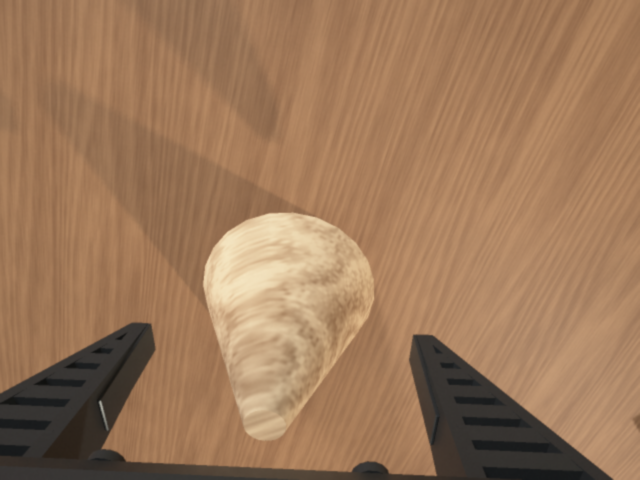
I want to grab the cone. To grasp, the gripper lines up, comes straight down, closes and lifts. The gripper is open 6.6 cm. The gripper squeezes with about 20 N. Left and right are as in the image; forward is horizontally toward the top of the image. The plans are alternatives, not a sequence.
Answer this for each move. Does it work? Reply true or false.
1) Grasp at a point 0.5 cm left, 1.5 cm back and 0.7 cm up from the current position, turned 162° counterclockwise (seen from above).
true
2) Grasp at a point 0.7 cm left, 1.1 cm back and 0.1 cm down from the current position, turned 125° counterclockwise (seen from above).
true
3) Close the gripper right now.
false
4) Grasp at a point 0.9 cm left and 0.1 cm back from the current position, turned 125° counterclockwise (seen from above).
true
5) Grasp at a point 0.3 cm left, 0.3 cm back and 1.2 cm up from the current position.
false
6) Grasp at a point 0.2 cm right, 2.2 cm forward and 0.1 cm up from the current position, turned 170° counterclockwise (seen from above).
false
